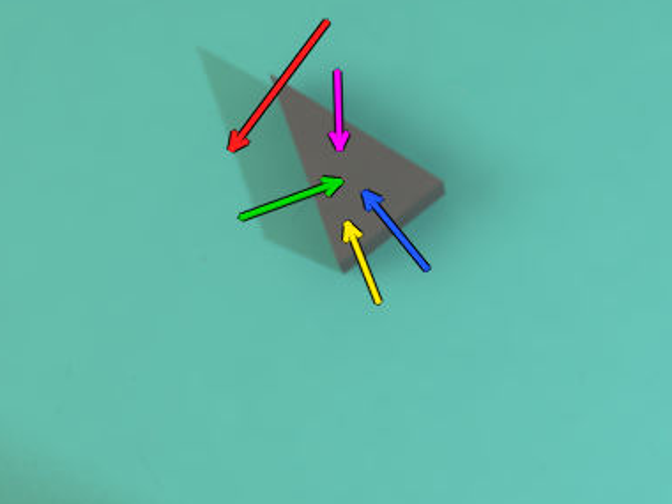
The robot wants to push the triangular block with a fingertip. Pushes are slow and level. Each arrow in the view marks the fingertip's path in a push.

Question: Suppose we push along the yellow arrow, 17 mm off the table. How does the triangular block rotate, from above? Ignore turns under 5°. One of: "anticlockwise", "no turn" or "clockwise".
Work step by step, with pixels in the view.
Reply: The push goes from [378, 301] to [347, 224].
In the view, it goes mostly up.
The center of mass is at [352, 178].
The push's line passes left of the center of mass.
Pushing up, left of the center of mass, turns it clockwise.
Answer: clockwise
